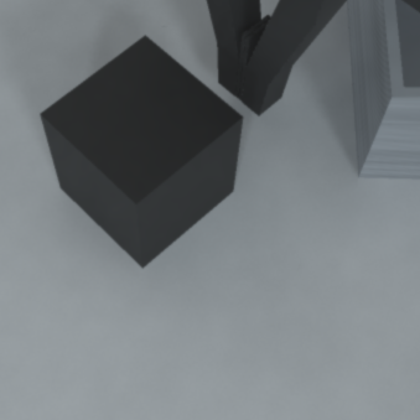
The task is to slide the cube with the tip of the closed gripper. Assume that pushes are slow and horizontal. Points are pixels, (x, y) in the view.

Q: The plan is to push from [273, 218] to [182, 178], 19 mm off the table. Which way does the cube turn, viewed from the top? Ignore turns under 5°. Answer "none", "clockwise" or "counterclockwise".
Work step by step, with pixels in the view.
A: In the view, it goes mostly left.
The center of mass is at [144, 155]. Projected to the push's height, it's at [144, 162].
The push's line passes through the center of mass.
Pushing left, through the center of mass, slides it with almost no turn.
Answer: none
